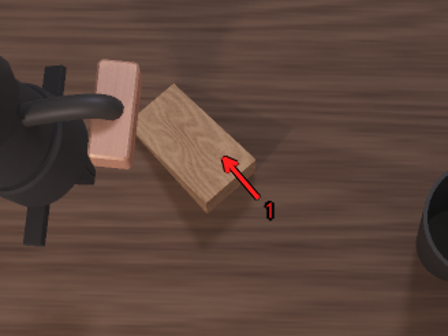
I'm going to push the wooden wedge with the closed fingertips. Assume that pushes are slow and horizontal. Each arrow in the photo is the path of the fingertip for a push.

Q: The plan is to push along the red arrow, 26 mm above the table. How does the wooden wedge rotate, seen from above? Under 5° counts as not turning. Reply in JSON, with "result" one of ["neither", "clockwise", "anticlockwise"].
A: {"result": "anticlockwise"}
